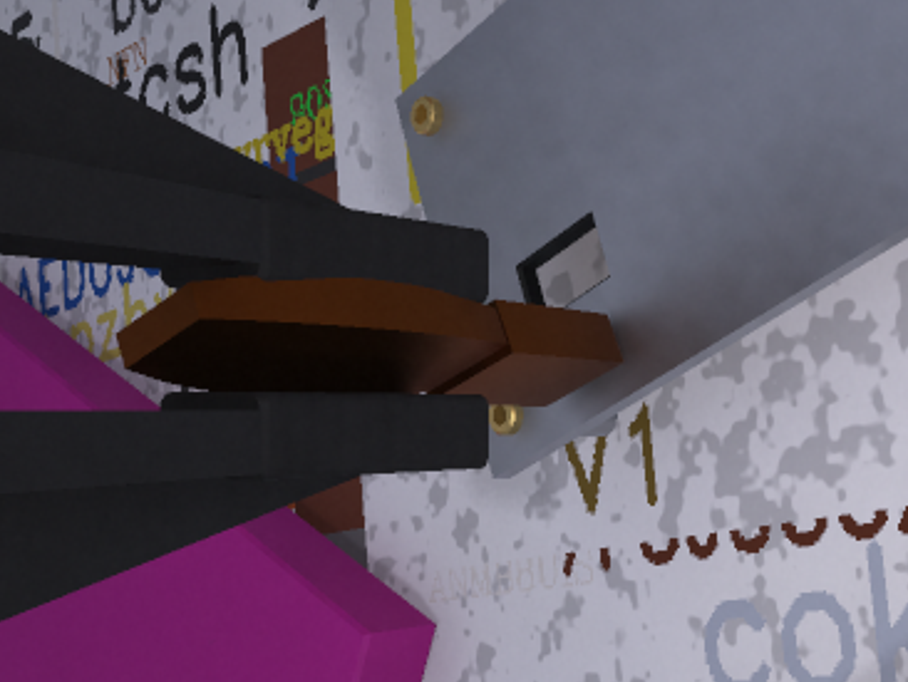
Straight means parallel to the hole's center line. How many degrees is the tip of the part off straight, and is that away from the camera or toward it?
9°, away from the camera

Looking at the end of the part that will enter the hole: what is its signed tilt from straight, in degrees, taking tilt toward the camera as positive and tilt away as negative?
-9°

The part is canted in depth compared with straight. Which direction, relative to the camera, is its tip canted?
Away from the camera

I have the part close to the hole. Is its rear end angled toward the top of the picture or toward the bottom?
Top

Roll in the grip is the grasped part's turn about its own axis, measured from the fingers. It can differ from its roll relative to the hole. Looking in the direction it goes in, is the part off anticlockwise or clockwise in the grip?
anticlockwise

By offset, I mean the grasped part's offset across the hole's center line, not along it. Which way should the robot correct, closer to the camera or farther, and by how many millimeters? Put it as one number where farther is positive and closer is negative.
+5.1 mm

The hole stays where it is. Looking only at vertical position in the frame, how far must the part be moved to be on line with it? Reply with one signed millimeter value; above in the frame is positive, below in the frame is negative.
+9.5 mm
